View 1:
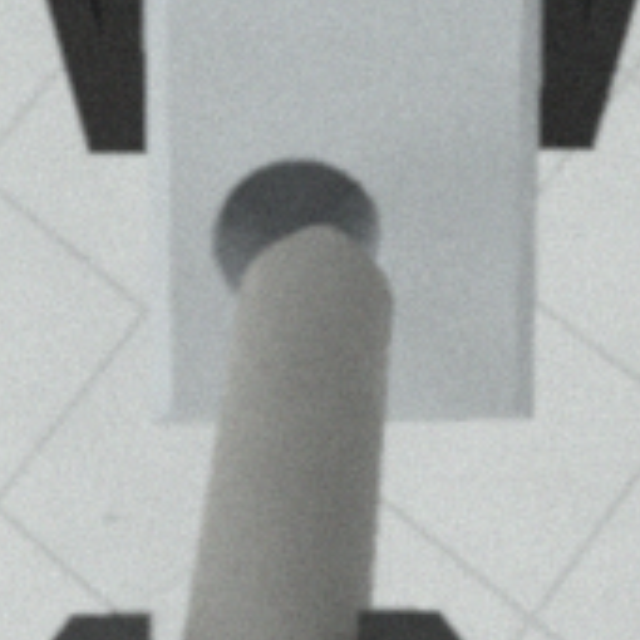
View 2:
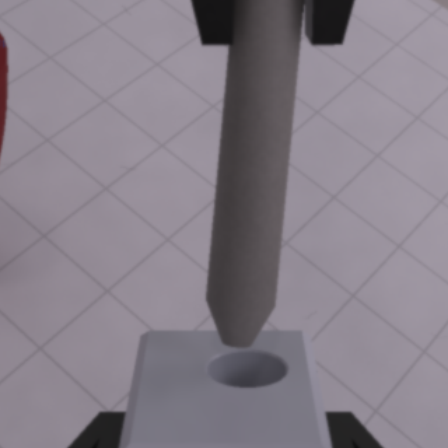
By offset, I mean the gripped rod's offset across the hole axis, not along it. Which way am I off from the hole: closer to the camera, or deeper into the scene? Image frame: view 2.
Closer to the camera.
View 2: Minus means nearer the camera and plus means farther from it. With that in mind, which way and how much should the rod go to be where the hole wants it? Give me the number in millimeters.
+1 mm
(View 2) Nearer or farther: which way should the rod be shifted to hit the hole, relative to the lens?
Farther
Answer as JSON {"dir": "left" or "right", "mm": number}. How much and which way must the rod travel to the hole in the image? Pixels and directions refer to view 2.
{"dir": "right", "mm": 1}
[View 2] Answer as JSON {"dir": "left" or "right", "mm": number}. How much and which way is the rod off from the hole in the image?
{"dir": "left", "mm": 1}
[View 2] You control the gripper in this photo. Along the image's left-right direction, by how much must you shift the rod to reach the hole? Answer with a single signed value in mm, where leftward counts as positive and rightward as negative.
-1 mm
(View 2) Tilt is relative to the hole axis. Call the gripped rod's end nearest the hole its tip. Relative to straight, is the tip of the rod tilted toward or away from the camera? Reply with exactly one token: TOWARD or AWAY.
TOWARD
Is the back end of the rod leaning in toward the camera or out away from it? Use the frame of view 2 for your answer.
away
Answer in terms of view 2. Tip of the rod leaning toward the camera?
Yes
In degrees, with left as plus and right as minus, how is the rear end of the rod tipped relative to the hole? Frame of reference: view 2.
-5.1°
